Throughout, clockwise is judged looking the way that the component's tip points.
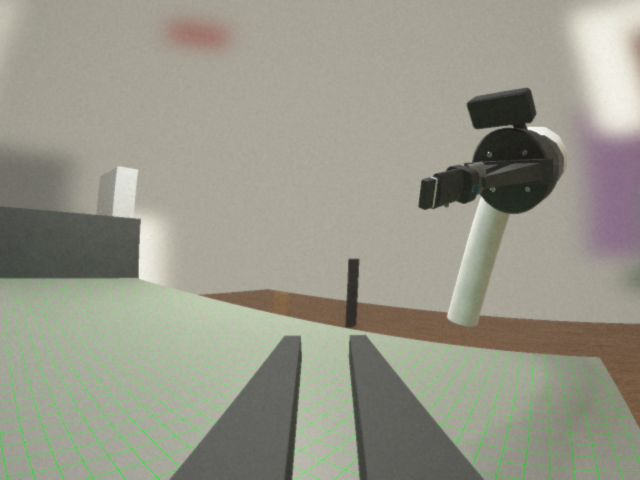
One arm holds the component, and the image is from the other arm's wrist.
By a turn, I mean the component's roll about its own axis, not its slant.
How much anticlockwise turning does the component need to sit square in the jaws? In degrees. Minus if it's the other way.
-18
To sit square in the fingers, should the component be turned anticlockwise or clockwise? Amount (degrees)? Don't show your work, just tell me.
Clockwise, 18°
